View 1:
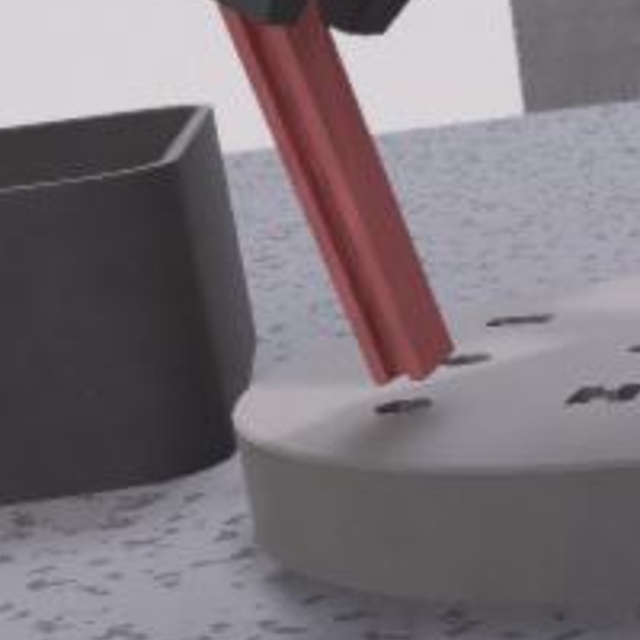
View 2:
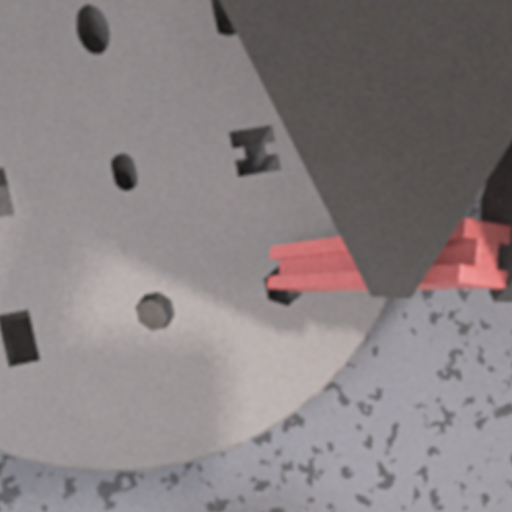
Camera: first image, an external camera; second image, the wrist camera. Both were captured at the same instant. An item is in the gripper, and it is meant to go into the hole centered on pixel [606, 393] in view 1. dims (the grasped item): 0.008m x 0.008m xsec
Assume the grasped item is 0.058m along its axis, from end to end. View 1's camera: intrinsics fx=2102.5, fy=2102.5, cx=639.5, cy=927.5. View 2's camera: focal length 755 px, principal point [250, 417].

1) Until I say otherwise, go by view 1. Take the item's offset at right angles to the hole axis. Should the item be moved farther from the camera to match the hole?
No

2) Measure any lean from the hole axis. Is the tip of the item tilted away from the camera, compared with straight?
Yes

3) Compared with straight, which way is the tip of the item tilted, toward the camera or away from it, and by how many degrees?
Away from the camera, 8°

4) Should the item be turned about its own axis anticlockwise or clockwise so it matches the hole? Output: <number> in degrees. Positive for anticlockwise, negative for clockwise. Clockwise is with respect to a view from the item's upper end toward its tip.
15

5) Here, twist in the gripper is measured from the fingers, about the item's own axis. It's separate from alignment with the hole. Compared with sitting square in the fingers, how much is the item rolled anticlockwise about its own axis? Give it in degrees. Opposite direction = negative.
-2

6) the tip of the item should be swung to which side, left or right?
left

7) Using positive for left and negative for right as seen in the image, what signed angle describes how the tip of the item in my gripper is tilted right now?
-12°
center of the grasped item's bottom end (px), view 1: [415, 369]
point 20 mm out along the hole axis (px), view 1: [586, 231]
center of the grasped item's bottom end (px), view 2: [286, 269]
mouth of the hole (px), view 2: [255, 150]
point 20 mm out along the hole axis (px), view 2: [277, 114]
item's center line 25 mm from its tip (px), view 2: [353, 264]
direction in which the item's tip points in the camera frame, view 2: [-0.40, -0.14, 0.90]
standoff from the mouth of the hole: 4.7 mm
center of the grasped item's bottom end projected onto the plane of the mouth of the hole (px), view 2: [281, 273]
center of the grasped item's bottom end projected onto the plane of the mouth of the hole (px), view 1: [421, 405]
